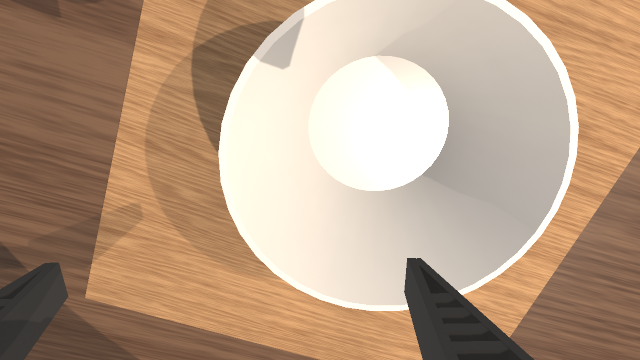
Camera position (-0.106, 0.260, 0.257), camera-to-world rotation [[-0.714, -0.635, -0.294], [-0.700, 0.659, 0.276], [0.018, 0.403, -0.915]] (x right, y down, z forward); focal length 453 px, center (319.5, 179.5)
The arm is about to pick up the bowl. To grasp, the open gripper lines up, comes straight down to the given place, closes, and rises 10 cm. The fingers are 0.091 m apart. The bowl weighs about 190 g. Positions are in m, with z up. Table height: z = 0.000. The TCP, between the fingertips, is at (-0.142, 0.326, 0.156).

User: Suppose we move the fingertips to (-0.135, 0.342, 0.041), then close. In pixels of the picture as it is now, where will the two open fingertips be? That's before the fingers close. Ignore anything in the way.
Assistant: (148, 151) and (329, 149)

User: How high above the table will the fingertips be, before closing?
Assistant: 0.041 m

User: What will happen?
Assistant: It swings in the fingers, since they grip too far from its center of mass.

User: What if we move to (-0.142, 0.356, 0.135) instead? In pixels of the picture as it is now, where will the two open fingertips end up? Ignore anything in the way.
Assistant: (46, 295) and (324, 291)
